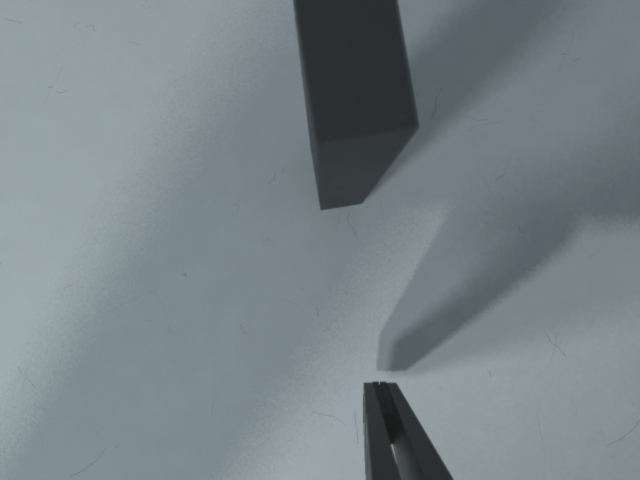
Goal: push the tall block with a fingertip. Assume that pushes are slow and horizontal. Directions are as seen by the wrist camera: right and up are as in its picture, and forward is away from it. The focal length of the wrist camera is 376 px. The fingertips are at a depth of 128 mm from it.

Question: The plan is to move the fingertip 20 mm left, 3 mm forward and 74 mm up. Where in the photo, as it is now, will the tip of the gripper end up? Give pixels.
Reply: (319, 179)

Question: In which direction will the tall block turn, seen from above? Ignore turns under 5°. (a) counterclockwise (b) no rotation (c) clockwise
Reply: c

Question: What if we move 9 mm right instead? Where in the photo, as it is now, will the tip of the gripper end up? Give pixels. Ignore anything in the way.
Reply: (404, 395)

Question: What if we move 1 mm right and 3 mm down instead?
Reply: (382, 403)

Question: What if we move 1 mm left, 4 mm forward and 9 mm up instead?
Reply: (375, 364)
